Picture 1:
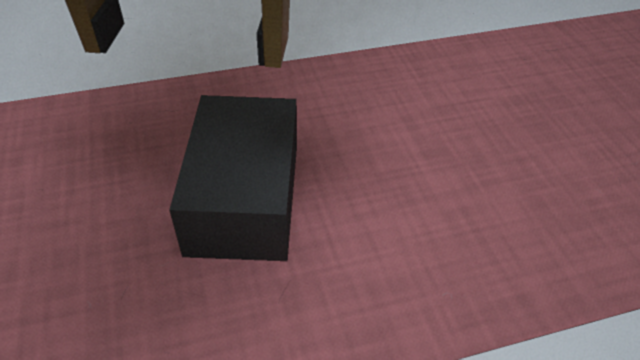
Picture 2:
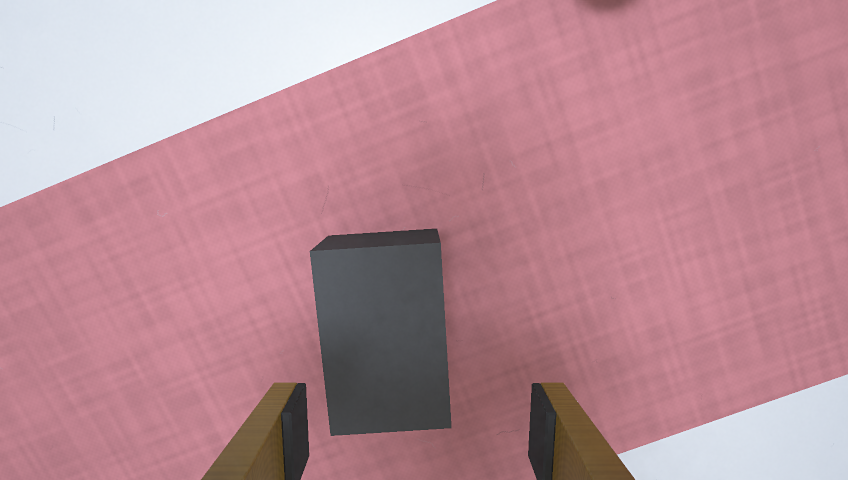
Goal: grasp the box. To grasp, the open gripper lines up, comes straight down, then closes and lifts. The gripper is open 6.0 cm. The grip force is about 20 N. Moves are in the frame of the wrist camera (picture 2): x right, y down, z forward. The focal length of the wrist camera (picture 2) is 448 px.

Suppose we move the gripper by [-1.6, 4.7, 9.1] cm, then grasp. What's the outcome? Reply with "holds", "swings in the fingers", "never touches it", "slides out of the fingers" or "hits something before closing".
never touches it

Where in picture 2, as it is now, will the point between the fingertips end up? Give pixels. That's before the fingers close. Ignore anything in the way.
[387, 442]

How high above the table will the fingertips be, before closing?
1.6 cm

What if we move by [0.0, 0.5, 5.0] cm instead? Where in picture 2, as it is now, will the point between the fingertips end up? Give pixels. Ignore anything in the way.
[420, 379]

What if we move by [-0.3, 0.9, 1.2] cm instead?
[409, 433]

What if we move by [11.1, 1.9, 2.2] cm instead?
[767, 452]
